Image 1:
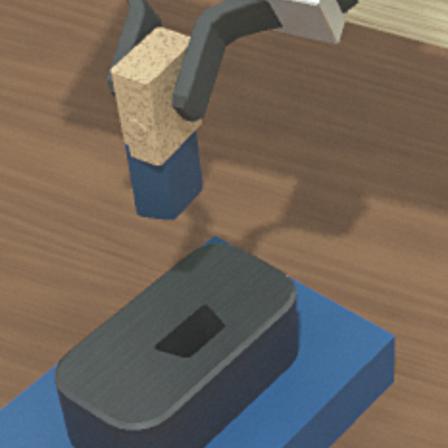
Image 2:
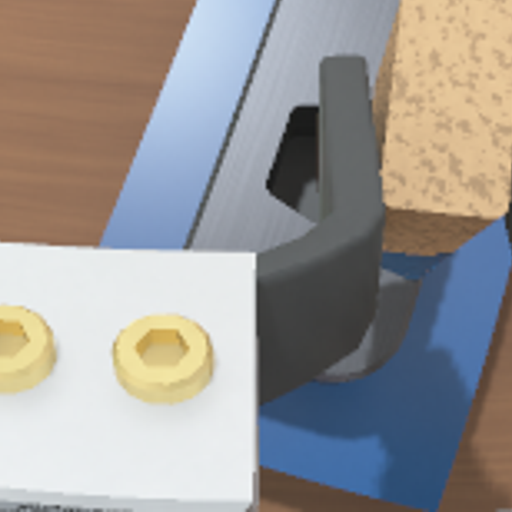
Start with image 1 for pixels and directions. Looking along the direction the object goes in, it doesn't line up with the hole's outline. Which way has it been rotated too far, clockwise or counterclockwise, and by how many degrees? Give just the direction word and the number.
counterclockwise 9

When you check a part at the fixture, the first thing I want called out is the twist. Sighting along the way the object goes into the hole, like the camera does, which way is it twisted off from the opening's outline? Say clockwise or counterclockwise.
counterclockwise

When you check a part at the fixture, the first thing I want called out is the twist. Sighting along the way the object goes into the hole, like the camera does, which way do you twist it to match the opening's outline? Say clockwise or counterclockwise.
clockwise

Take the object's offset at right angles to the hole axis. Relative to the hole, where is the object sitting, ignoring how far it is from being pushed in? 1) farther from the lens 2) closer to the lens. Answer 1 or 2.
1

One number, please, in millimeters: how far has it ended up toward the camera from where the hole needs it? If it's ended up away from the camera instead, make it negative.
-14 mm
